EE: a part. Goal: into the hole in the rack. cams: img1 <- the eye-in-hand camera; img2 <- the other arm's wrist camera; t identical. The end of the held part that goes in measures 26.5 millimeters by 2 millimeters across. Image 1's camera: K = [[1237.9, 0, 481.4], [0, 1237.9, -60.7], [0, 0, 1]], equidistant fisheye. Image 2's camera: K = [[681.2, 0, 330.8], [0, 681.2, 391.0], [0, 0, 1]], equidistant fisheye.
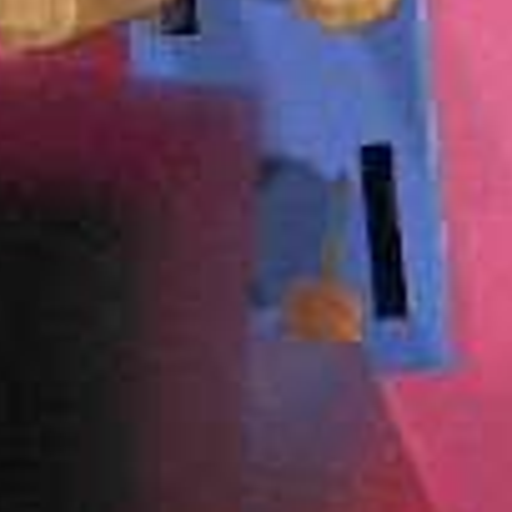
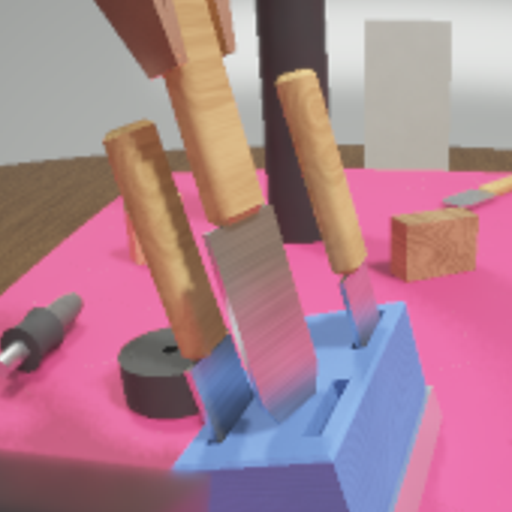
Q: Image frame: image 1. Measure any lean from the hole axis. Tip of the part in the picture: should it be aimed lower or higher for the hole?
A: higher
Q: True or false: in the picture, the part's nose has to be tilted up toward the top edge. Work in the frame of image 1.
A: True
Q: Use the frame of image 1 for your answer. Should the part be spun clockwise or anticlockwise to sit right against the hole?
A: anticlockwise
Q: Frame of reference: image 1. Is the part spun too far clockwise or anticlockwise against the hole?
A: clockwise
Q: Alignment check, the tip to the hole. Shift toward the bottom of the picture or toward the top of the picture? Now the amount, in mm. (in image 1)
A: up, 1.2 mm
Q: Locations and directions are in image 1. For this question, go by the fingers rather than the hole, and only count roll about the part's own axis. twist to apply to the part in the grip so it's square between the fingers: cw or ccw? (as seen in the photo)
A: ccw
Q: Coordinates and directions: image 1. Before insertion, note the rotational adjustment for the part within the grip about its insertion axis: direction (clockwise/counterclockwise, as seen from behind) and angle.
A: Counterclockwise, 5.4°
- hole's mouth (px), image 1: [383, 233]
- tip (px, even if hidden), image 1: [330, 241]
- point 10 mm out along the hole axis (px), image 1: [383, 249]
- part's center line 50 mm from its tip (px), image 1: [316, 326]
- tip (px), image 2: [297, 408]
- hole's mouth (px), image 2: [327, 406]
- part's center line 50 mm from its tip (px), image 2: [244, 237]
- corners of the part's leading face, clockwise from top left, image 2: [278, 424], [313, 393], [315, 393], [280, 424]
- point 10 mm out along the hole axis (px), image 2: [317, 374]
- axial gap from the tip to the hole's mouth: 0.5 mm
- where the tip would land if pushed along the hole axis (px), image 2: [298, 410]
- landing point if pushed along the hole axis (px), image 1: [331, 240]
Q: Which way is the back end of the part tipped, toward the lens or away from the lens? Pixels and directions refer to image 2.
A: Away from the lens
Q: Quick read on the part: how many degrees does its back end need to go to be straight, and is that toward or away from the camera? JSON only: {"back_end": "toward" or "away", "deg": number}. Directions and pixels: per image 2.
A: {"back_end": "toward", "deg": 2.1}
